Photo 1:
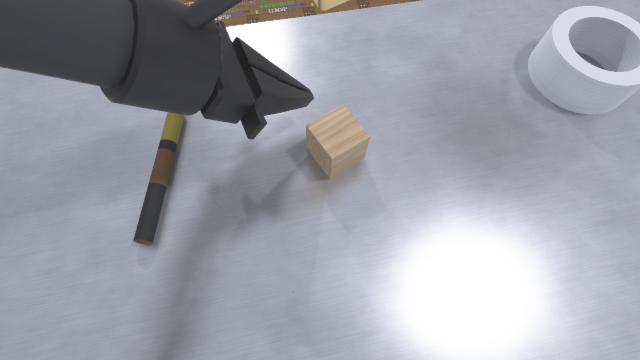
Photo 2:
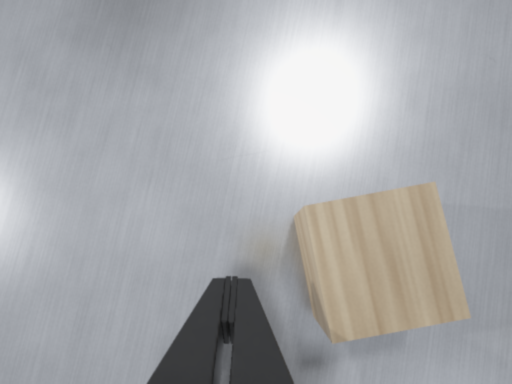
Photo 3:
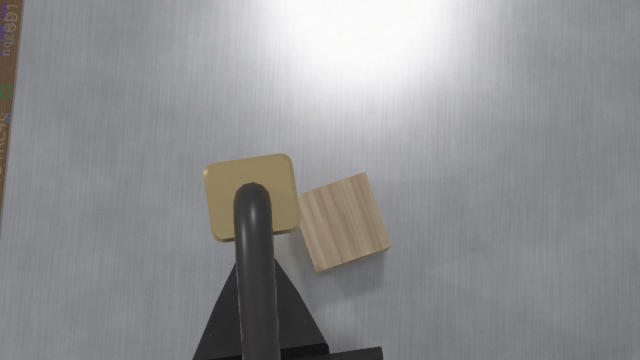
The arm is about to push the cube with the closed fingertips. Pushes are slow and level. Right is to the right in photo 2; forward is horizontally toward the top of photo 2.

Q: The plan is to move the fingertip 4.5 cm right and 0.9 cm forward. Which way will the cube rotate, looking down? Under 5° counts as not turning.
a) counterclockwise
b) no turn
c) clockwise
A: b

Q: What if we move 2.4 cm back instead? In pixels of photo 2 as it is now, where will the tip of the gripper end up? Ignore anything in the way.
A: [231, 365]

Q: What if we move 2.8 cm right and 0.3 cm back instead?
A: [320, 296]

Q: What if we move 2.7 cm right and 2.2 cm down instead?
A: [309, 281]

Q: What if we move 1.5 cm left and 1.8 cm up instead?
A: [173, 294]

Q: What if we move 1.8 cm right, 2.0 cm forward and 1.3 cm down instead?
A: [286, 227]
